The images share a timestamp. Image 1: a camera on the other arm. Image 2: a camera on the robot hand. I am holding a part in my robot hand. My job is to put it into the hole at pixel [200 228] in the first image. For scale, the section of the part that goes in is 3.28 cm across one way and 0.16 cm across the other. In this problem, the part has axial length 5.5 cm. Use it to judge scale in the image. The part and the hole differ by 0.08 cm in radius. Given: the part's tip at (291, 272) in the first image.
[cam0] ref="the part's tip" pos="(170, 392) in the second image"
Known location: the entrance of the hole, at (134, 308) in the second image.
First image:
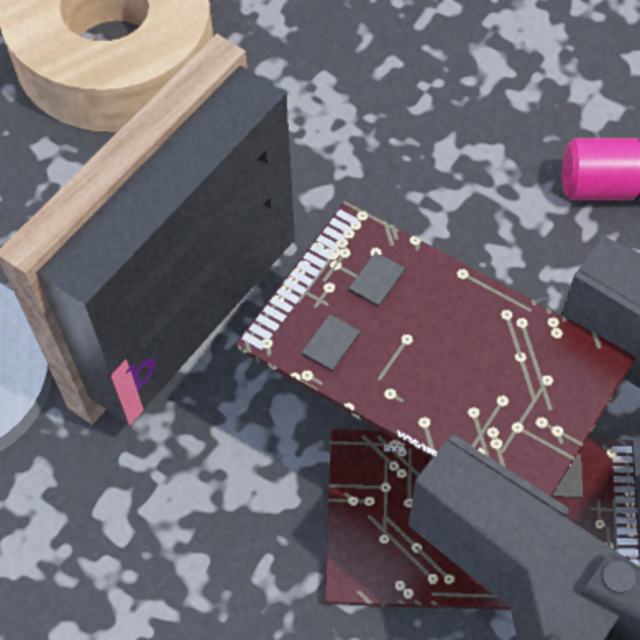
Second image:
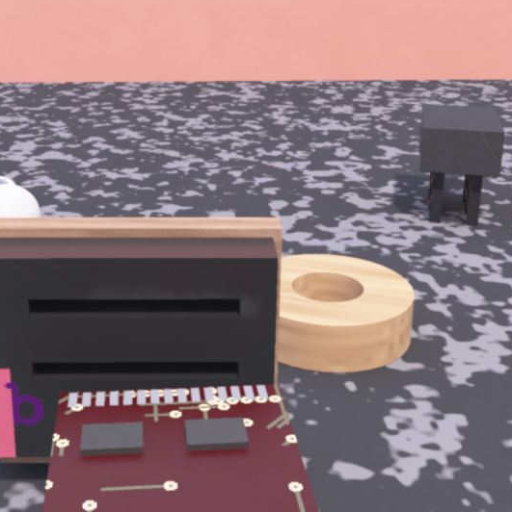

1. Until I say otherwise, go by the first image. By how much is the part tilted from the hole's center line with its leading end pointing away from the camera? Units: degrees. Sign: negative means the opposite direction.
-2
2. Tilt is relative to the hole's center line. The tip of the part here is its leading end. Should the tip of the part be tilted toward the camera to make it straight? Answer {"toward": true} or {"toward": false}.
{"toward": false}
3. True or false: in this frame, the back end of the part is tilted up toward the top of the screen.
True
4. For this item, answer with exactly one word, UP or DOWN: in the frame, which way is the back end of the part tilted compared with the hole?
UP
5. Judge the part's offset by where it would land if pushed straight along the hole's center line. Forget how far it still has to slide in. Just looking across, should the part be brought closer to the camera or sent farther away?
closer
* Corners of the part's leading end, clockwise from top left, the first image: (344, 199), (344, 205), (235, 349), (235, 343)
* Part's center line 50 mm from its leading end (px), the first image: (560, 420)
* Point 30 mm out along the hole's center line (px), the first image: (355, 327)
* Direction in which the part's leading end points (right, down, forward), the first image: [-0.86, -0.50, 0.13]
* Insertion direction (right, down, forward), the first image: [-0.82, -0.55, 0.16]
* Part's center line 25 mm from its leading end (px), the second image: (179, 504)
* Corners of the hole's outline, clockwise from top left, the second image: (28, 299), (240, 298), (240, 317), (29, 317)
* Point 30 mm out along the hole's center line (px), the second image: (119, 413)
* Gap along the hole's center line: 12.9 mm
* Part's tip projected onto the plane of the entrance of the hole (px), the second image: (172, 349)
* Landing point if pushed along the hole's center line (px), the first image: (228, 232)
